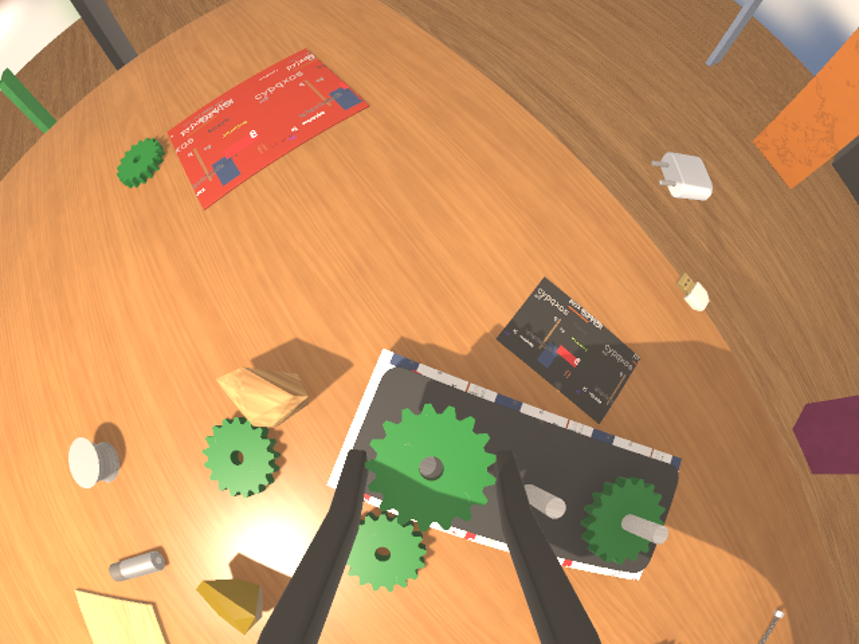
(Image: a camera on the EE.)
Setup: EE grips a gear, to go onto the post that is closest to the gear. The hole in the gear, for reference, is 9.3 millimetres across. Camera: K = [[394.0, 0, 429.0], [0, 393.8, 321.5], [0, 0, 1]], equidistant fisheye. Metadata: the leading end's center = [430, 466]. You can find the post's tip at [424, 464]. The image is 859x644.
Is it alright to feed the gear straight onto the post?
Not yet. Move the gear 2.3 mm to the left and 0.7 mm toward the top of the picture. Then slide it straight on.
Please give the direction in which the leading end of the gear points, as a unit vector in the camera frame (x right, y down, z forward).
[-0.03, 0.28, 0.96]
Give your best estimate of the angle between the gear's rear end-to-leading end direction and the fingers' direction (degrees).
42 deg
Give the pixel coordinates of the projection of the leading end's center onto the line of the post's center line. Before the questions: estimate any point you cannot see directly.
[424, 464]
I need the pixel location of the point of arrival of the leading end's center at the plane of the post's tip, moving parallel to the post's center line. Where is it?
[430, 466]
